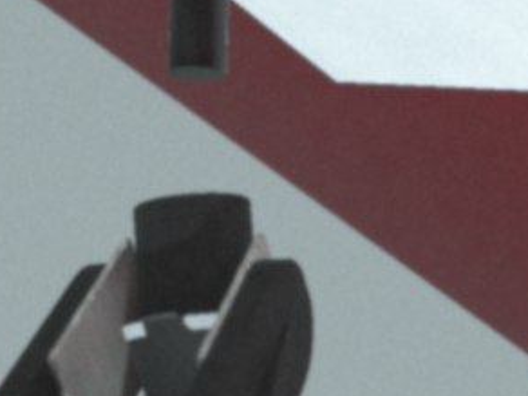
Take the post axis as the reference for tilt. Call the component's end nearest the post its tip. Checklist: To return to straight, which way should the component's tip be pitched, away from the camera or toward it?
The tip should be pitched 3° toward the camera.

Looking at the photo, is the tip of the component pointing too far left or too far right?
It's pointing too far left.

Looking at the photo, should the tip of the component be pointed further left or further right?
It should be pointed further right.

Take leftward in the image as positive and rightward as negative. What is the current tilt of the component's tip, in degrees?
6°
